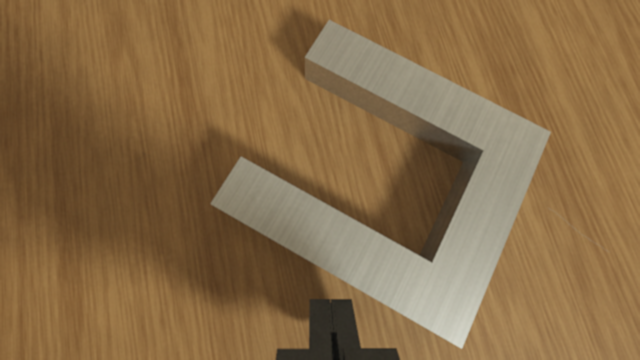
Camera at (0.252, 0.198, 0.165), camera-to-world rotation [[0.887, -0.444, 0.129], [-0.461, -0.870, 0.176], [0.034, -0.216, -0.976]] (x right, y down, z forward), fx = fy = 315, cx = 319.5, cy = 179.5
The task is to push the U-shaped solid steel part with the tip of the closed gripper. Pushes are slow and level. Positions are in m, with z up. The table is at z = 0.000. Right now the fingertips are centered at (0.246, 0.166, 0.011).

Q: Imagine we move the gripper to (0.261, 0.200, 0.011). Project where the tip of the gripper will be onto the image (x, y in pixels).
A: (323, 236)

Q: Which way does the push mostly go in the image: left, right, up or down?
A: up

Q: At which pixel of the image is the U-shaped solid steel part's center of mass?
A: (400, 180)

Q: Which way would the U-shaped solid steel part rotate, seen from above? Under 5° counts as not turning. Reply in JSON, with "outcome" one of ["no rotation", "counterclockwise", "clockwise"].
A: {"outcome": "clockwise"}

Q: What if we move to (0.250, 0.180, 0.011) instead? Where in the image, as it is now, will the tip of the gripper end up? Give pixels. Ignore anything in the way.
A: (322, 284)

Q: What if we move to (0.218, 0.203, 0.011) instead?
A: (240, 272)
